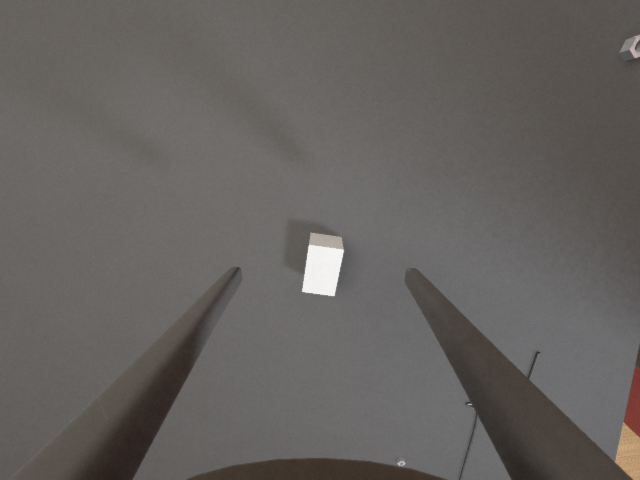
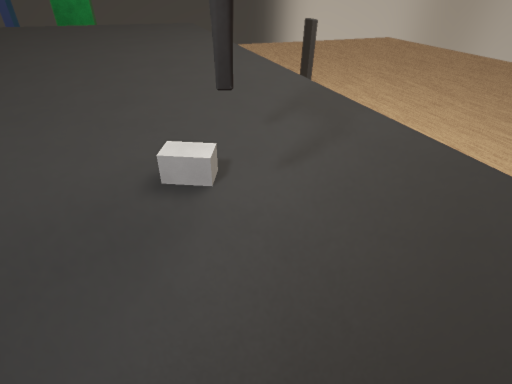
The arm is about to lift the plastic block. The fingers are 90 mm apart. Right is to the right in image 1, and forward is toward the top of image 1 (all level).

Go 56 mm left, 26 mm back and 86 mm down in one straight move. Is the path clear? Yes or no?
No
